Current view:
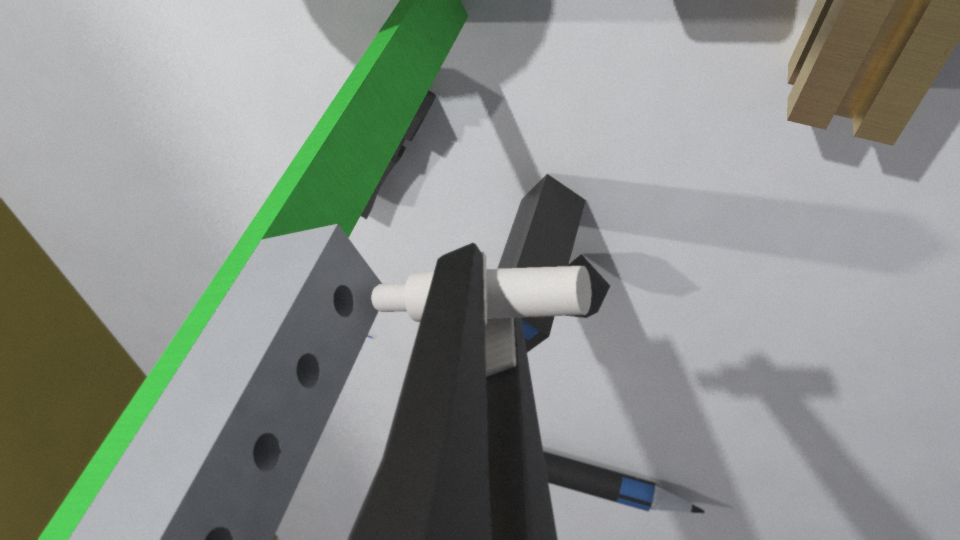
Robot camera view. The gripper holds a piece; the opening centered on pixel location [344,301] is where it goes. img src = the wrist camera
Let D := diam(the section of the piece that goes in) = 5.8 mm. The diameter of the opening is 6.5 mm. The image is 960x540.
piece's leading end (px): (378, 298)
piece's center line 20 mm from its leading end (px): (465, 294)
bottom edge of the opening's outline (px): (346, 317)
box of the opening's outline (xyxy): [333, 285, 354, 317]
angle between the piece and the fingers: 72°
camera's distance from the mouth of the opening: 15.9 cm
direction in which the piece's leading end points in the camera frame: [-0.90, 0.05, 0.43]
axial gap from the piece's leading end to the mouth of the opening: 2 mm
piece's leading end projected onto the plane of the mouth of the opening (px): (369, 299)
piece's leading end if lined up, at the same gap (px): (353, 299)
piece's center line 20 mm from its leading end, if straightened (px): (460, 286)
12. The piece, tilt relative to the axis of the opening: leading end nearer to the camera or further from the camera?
nearer
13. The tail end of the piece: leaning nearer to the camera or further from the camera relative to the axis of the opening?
further
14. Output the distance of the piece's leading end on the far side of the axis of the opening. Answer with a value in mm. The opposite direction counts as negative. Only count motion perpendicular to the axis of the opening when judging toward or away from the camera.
8
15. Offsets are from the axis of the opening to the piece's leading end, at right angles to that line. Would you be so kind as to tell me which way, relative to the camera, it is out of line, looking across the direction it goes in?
Away from the camera
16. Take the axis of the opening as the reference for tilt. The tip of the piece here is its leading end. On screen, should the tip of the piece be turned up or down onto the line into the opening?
down
